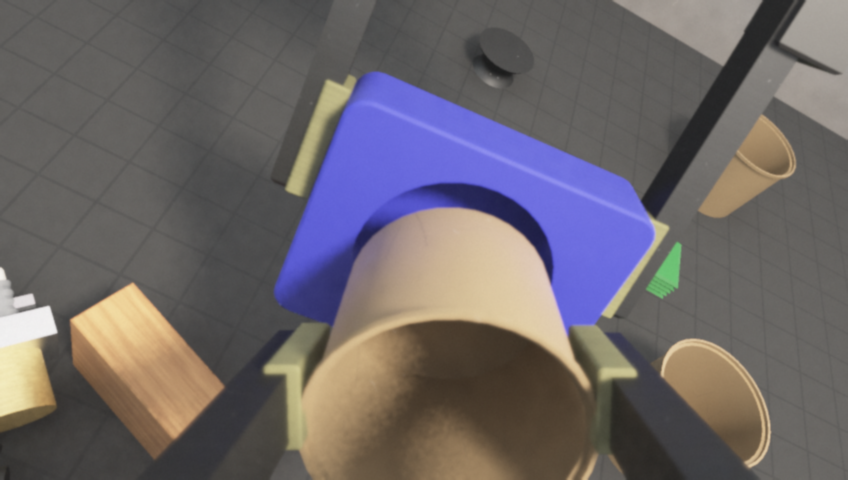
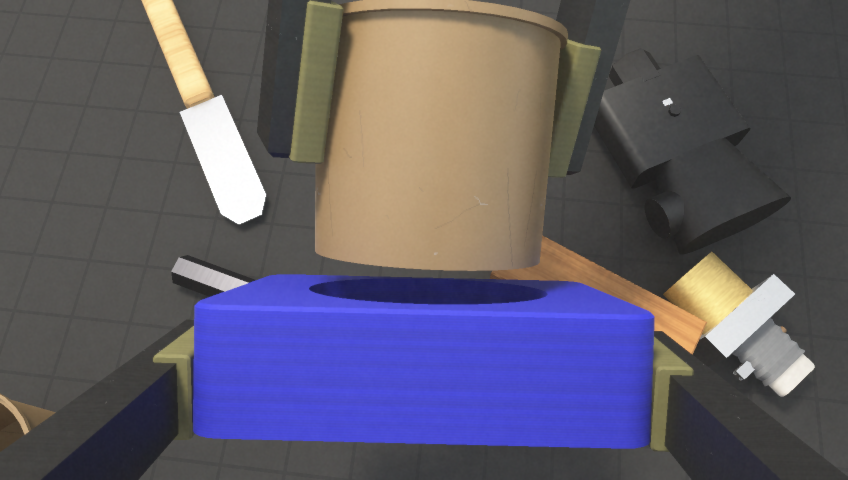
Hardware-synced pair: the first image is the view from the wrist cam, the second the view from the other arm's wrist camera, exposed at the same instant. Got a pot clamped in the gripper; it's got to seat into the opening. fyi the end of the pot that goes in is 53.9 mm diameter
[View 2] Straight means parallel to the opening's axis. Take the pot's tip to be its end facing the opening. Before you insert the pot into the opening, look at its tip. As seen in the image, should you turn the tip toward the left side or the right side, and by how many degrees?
The right side, 2 degrees
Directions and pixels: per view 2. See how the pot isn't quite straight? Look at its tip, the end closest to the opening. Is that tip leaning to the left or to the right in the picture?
Left
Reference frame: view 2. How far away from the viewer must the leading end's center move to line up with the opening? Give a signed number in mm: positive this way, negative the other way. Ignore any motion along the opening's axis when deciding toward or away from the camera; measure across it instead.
-3
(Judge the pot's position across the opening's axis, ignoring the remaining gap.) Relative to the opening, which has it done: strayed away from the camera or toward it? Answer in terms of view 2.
away
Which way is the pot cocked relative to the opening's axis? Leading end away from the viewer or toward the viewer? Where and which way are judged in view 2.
away
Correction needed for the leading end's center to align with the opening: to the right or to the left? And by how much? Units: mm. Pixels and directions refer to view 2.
0 mm
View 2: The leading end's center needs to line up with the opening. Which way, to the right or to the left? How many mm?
0 mm
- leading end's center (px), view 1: (448, 299)
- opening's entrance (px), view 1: (451, 274)
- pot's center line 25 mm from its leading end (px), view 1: (447, 356)
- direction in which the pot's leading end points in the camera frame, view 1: [0.03, -0.45, 0.89]
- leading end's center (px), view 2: (427, 254)
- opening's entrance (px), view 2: (428, 289)
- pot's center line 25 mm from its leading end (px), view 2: (432, 150)
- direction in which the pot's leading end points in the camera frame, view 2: [-0.05, 0.99, 0.09]
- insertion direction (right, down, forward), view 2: [-0.02, 1.00, 0.03]
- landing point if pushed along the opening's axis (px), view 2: (426, 287)
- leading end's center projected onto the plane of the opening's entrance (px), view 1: (448, 282)
